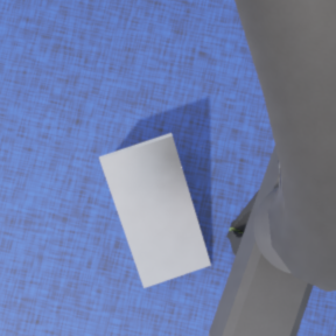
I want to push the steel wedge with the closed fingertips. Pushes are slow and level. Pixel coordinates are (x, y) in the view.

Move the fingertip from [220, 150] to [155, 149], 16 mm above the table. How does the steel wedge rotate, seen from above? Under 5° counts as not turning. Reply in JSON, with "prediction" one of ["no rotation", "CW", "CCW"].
{"prediction": "CCW"}
